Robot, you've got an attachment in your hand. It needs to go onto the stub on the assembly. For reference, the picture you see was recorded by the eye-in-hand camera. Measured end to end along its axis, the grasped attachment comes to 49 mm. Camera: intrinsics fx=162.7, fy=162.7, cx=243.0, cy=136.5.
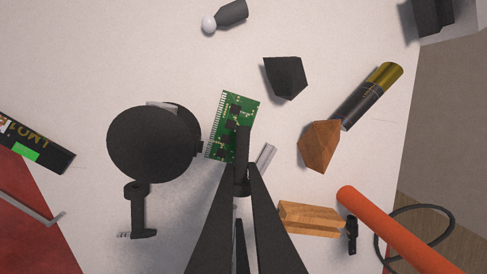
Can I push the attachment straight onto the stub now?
No. Swing the attachment's rear end 8.0° closer to the camera, pivoting on its leading end. Move the attachment 4.1 mm left and 0.5 mm farther from the camera. Then guide it straight on.
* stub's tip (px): (232, 206)
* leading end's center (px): (239, 192)
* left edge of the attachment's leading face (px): (226, 191)
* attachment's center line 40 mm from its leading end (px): (242, 138)
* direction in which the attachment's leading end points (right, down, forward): [-0.06, 1.00, 0.05]

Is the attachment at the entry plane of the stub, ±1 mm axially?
no
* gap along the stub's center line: 12.7 mm
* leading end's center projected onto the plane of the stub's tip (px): (237, 207)
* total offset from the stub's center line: 4.1 mm
